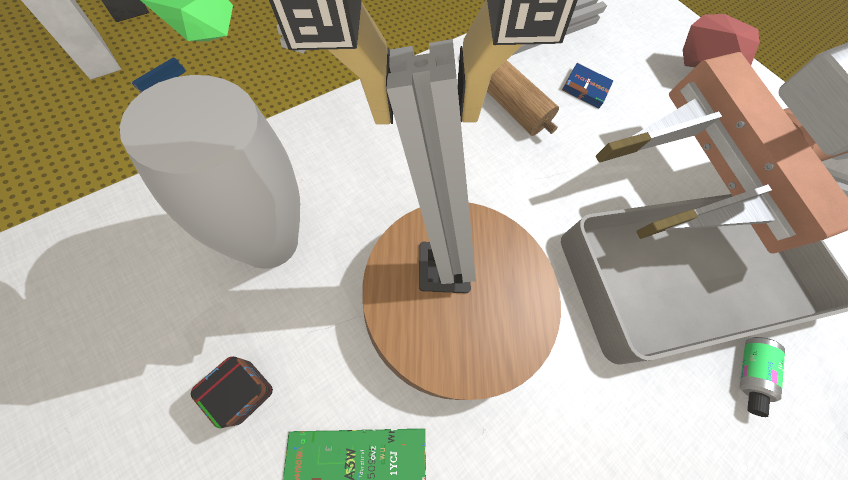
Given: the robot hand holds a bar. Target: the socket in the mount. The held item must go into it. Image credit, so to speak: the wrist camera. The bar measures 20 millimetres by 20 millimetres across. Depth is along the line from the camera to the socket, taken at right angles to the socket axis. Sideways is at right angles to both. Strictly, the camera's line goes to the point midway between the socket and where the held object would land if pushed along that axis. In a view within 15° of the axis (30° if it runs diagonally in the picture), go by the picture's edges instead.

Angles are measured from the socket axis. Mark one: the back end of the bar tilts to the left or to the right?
left

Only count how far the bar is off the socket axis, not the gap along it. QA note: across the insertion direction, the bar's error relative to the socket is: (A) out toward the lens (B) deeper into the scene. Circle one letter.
A

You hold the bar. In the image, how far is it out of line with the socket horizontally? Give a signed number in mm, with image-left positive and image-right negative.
-6.9 mm

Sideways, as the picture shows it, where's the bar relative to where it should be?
Too far right

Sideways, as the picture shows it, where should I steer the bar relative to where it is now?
Further left
